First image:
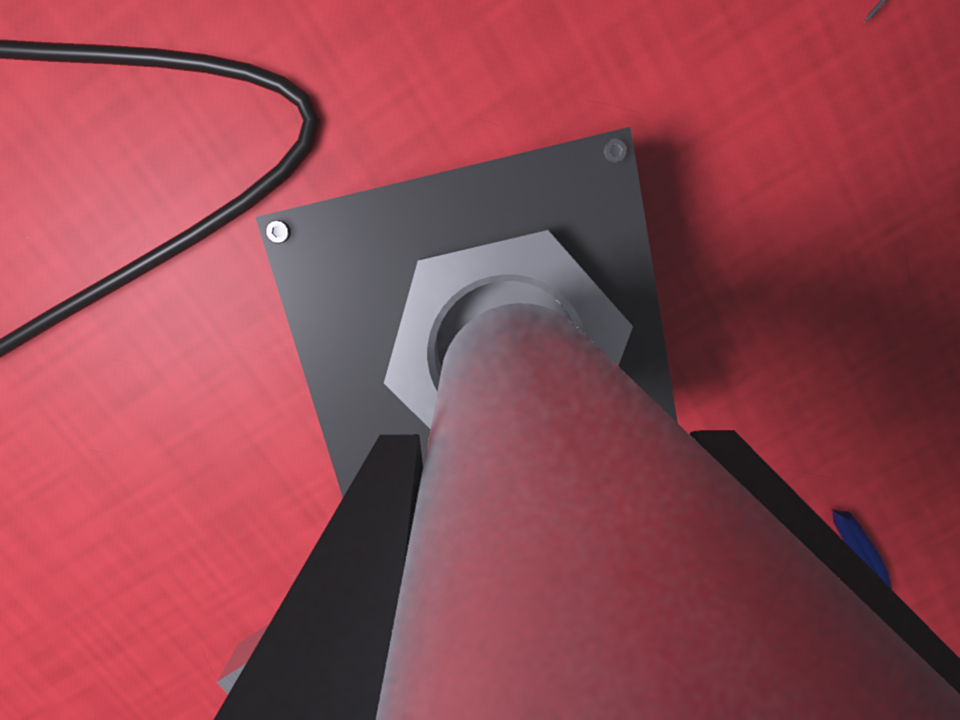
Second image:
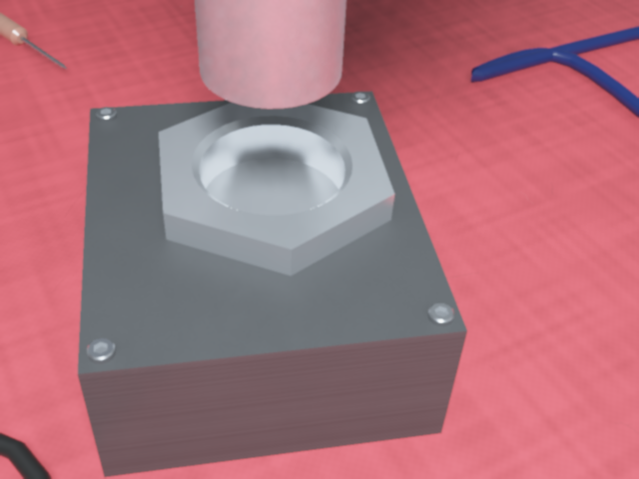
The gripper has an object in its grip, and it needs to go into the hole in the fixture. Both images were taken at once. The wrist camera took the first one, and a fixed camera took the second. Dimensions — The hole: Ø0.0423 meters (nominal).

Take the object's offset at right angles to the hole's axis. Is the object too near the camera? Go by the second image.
No
